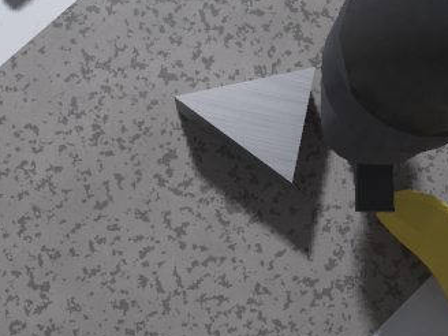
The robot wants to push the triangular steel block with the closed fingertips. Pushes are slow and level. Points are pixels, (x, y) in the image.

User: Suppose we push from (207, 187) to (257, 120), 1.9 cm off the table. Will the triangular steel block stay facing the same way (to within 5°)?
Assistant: Yes.
